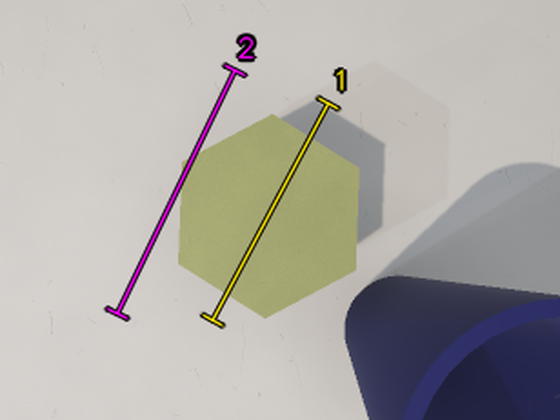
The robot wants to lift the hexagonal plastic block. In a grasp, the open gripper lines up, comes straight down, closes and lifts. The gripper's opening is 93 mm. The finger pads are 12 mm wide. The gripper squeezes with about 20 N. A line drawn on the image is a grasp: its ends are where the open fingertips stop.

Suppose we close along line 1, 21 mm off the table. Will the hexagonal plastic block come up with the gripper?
Yes
